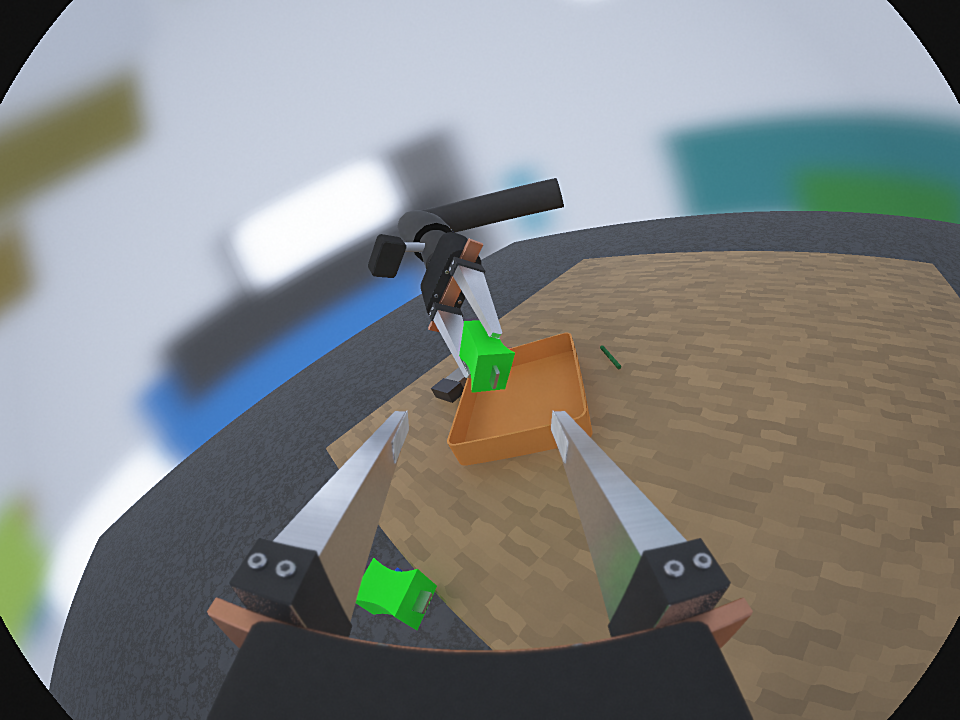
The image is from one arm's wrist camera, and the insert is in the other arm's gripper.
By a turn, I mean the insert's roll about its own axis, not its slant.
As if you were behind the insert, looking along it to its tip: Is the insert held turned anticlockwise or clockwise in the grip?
clockwise
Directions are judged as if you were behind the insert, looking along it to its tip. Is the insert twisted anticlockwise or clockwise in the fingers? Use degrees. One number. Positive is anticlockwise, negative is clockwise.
-17
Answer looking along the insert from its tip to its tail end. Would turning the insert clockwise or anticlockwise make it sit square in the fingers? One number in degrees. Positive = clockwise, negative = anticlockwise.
17
